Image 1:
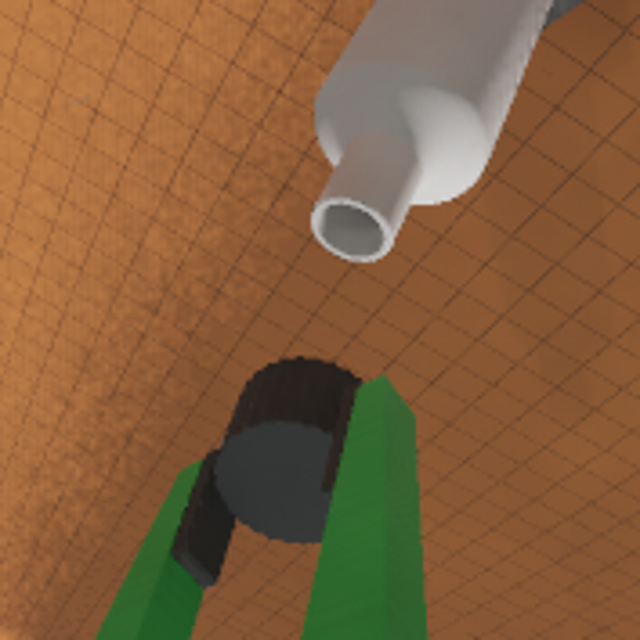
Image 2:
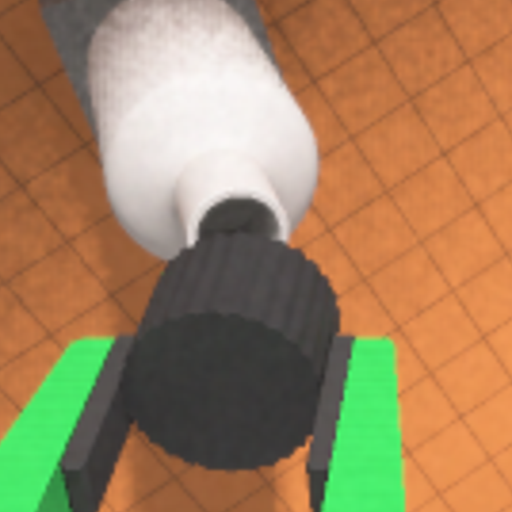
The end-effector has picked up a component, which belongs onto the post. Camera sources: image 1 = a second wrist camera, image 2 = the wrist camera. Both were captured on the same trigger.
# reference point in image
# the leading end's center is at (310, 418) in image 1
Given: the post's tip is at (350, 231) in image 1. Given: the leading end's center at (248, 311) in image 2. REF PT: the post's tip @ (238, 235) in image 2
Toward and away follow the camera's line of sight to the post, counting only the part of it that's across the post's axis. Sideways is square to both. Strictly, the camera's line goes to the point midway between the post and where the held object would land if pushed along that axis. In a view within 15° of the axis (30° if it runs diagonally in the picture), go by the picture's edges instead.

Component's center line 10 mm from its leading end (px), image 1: (297, 463)
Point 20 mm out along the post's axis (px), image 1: (304, 324)
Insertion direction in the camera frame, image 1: [0.22, -0.72, 0.66]
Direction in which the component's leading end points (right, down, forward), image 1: [0.00, -0.51, 0.86]
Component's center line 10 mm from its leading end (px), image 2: (230, 367)
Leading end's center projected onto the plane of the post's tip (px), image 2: (209, 202)
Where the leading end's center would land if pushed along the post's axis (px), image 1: (385, 249)
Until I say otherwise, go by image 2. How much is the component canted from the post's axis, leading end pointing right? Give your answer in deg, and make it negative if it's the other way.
20
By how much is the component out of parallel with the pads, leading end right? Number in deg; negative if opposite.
0
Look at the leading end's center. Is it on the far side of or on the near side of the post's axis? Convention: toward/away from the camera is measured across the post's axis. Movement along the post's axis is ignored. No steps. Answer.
Near side
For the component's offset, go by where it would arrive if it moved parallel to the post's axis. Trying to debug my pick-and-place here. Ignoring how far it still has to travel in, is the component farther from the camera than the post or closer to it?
Closer
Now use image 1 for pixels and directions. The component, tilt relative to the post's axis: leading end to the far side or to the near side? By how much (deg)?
20° to the far side
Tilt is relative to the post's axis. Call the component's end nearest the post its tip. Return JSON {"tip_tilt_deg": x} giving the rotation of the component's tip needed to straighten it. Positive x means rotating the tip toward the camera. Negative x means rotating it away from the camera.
{"tip_tilt_deg": 20}
